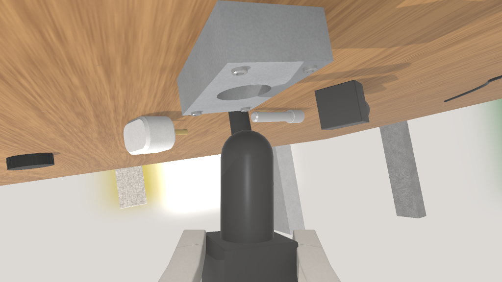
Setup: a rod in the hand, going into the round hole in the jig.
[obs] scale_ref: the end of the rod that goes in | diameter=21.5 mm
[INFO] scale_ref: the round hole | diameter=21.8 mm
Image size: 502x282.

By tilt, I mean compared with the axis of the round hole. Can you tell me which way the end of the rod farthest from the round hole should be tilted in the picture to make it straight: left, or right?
Right
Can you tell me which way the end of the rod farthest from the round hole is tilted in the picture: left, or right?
Left
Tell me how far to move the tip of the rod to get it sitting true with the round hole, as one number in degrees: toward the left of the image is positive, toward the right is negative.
9°
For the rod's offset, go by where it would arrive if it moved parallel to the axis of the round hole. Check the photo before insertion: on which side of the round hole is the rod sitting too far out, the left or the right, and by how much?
The left, 1.2 mm
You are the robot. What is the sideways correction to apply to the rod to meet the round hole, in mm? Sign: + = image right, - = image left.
+1.2 mm
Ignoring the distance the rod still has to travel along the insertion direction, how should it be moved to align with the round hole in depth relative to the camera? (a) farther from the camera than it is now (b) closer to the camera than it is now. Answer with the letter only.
b
